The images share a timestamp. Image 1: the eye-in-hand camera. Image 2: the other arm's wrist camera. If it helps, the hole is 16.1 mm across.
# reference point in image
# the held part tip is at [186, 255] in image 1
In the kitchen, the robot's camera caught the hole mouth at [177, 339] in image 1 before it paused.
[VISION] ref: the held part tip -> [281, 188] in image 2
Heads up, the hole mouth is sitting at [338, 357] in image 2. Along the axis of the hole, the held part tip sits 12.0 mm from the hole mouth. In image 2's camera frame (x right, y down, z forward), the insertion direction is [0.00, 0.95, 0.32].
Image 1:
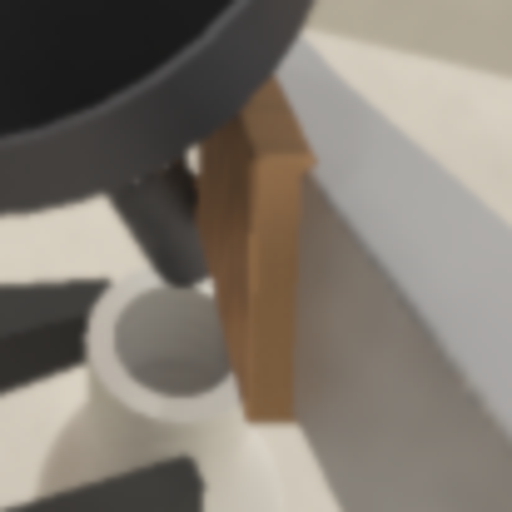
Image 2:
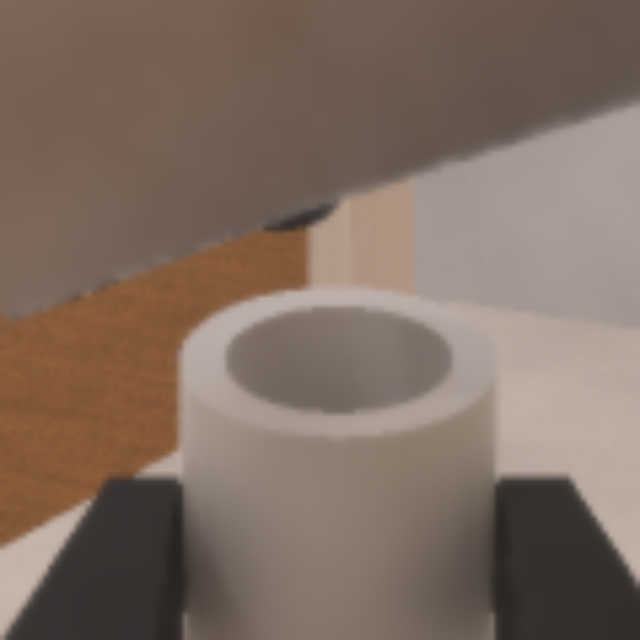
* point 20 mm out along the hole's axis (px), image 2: [338, 91]
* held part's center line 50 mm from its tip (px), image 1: [65, 16]
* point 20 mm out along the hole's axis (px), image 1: [187, 248]
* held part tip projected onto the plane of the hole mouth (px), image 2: [282, 343]
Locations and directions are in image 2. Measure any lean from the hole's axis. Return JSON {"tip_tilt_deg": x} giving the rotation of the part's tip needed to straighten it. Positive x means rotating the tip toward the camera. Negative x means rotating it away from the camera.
{"tip_tilt_deg": 18}
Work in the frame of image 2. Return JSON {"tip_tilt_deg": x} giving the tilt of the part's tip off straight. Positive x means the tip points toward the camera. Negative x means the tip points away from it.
{"tip_tilt_deg": -18}
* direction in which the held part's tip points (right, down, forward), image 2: [0.01, 0.80, 0.60]
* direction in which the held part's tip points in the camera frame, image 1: [0.32, 0.61, 0.73]
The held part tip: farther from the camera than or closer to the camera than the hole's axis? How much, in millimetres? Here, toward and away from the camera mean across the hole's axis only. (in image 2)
farther, 2.2 mm
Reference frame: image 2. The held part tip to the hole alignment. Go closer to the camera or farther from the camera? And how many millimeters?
closer, 2.2 mm
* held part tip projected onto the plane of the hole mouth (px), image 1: [180, 308]
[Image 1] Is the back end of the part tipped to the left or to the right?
left
